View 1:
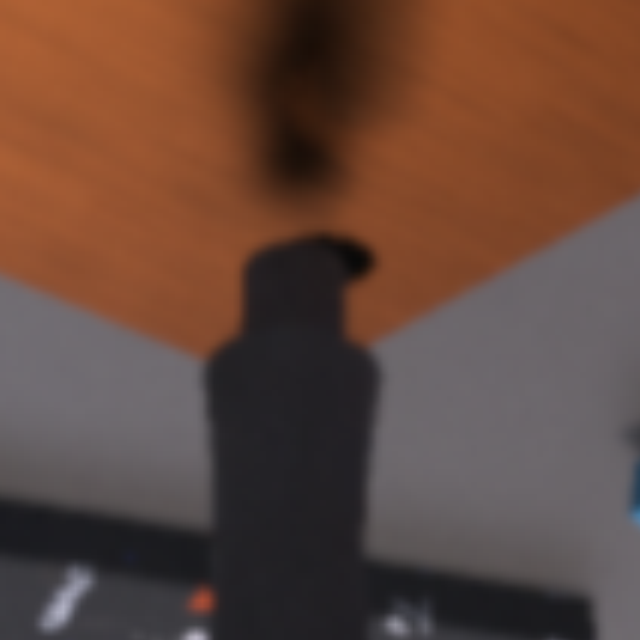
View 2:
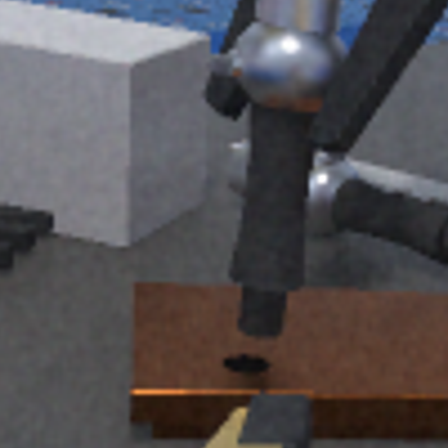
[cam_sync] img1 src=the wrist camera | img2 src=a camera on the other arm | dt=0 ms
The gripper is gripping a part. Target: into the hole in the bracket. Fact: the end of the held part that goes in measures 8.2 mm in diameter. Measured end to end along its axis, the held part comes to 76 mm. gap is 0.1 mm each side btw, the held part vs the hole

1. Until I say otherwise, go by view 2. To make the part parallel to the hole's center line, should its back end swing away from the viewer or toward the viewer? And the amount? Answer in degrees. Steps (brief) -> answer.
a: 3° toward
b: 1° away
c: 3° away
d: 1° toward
If it were straight, the part would be seen about 68° from end-on
It's seen about 71° from end-on
Its back end leans 71 - 68 = 3° away from the viewer, so its leading end points toward the viewer
Final answer: a
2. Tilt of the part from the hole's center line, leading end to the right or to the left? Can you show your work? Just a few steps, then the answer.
Leading end at (260,330)
50 mm back along its center line: (293,56)
If it were straight, that would be at (276,56)
The difference has a component of 17.0 px to the right
At about 5.99 px/mm, that's 17.0 / 5.99 = 2.8 mm
Its back end leans asin(2.8 / 50) = 3° that way, so its leading end points to the left
Final answer: Left
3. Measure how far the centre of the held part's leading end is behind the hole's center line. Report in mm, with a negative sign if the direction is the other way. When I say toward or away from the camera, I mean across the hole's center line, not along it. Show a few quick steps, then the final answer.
View 2: leading end at (260,330), hole at (246,364)
View 1: leading end at (294,270), hole at (325,261)
Let g be the gap along the axis, d the offset away from view 2's camera, and s the offset to the right in view 2
s ≈ 2.1 mm
In view 2 it looks 6.2 mm out along the axis: 0.92 g + 0.4 d = 6.2
In view 1 it looks 0.7 mm out along the axis: 0.85 g - 0.38 d - 0.37 s = 0.7
Solving: g = 4.3 mm, d = 5.7 mm
Final answer: 5.7
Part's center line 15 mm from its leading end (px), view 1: (291,435)
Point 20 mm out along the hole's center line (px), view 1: (321,484)
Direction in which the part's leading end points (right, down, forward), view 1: [0.01, -0.82, 0.57]
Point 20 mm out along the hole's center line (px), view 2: (252,259)
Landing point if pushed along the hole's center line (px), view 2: (258,352)
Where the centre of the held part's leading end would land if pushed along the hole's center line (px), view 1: (295,223)
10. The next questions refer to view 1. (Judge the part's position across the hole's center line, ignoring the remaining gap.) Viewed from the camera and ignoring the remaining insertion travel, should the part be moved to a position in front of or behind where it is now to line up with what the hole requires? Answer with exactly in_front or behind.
behind
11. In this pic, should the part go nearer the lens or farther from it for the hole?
Farther
